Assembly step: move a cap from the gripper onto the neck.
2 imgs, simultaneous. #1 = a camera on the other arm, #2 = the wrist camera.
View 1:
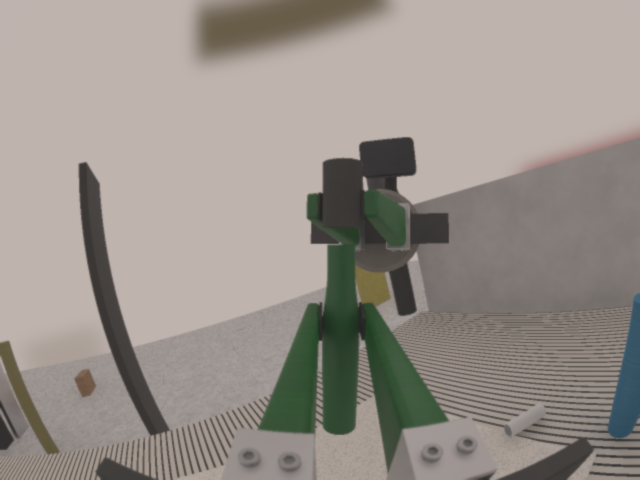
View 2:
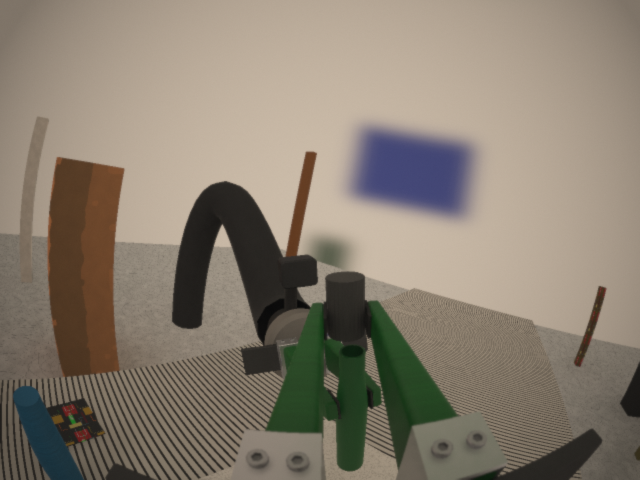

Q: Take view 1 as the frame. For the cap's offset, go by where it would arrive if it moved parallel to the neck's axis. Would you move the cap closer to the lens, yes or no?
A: No
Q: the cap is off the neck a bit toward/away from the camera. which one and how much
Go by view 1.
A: toward, 6.1 mm
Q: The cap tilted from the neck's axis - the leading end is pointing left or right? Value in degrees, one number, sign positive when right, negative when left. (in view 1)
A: 0.2
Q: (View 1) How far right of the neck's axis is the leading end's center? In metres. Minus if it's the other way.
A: 0.0010
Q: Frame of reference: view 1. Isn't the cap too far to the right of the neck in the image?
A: Yes
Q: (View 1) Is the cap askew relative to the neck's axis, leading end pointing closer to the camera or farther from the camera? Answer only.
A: Farther
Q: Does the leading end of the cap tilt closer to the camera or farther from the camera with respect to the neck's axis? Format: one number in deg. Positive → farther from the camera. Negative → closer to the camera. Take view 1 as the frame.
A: 2.4
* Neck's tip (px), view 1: (341, 244)
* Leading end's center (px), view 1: (343, 227)
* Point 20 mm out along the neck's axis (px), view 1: (341, 202)
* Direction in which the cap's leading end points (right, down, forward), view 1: [0.01, 1.00, 0.00]
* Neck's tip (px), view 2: (352, 351)
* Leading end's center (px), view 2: (346, 332)
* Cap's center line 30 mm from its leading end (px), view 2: (345, 276)
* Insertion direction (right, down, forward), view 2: [0.03, 0.99, 0.15]
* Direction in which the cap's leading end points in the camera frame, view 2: [0.04, 0.99, 0.11]
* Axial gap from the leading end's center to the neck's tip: 0.0077 m
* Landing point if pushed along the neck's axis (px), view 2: (346, 345)
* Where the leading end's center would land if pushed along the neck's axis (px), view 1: (343, 244)
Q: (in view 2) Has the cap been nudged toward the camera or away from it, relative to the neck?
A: Away from it
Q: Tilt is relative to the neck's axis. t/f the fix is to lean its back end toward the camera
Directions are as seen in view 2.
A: true
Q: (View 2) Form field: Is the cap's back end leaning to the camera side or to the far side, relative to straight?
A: The back end leans 2.3° to the far side.
